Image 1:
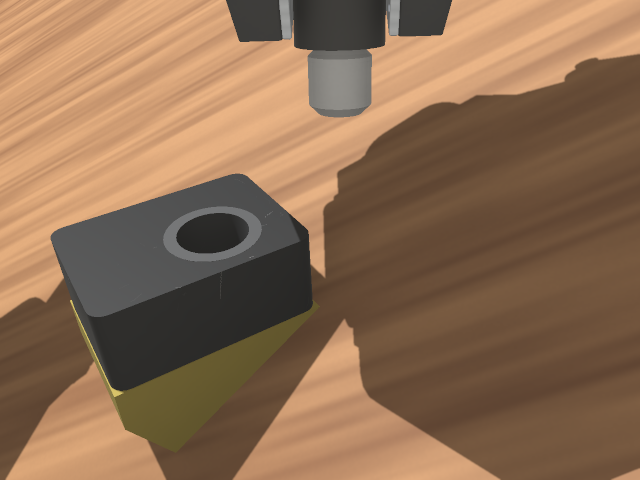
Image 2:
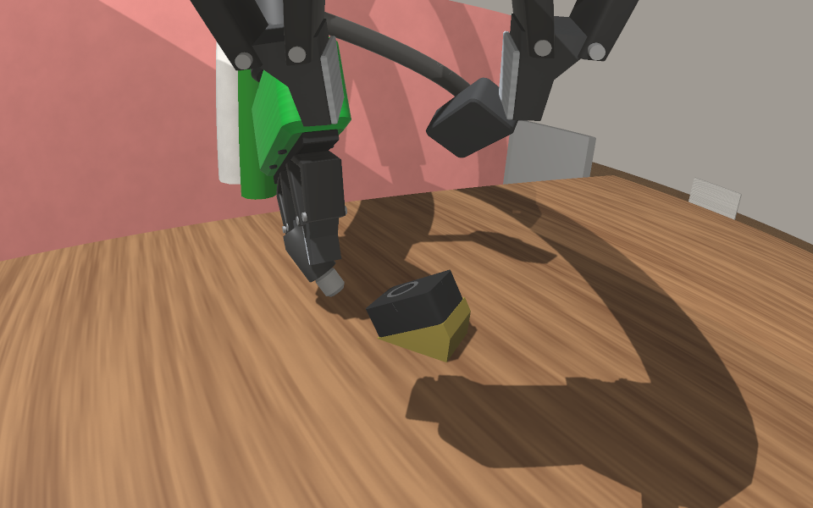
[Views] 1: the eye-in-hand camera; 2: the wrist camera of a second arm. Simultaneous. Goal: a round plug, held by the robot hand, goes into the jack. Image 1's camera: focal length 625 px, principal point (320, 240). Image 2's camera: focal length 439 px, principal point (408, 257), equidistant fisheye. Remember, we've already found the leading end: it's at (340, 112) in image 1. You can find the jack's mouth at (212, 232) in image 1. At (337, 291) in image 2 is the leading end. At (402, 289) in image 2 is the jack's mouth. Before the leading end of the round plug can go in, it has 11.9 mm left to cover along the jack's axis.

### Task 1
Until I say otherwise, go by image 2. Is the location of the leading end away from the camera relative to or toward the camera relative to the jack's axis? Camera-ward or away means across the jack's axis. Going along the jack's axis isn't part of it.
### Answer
away

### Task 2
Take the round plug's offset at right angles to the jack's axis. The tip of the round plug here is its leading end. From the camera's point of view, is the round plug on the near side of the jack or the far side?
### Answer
The far side.

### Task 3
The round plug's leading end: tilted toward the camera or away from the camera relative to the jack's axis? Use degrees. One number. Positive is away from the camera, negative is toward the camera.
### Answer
+2.8

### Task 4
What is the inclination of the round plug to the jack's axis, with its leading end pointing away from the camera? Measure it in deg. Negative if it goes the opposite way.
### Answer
+2.8

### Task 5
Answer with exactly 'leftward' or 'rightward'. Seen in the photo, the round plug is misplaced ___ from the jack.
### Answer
leftward

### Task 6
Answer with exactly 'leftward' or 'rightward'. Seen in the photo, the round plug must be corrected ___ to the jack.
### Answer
rightward

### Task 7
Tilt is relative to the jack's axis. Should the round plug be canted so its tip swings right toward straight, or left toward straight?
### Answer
Left

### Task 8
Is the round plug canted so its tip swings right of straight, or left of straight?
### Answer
Right
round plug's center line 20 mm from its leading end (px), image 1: (339, 14)
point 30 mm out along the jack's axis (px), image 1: (187, 81)
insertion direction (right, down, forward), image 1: [0.04, 0.82, 0.57]
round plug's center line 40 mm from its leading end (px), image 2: (295, 235)
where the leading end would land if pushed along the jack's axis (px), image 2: (346, 309)
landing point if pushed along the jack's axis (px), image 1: (341, 161)

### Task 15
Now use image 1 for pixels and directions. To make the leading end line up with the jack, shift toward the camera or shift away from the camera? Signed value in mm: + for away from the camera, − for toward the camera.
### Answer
-24.7

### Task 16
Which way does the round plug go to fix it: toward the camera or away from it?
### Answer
Toward the camera, 24.7 mm.
